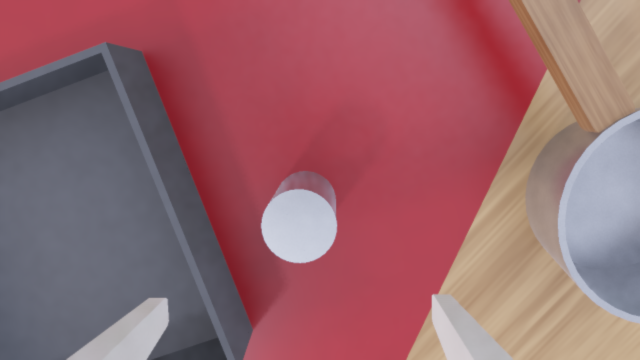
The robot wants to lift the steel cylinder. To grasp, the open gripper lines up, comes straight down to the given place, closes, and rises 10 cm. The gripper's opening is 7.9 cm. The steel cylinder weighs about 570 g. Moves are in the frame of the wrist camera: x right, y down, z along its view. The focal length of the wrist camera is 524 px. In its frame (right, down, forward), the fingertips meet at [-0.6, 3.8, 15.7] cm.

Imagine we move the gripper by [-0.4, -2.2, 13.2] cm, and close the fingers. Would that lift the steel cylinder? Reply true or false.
true

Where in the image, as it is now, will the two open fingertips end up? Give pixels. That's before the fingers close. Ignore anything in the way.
[229, 211] and [372, 209]

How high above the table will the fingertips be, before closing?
3.8 cm
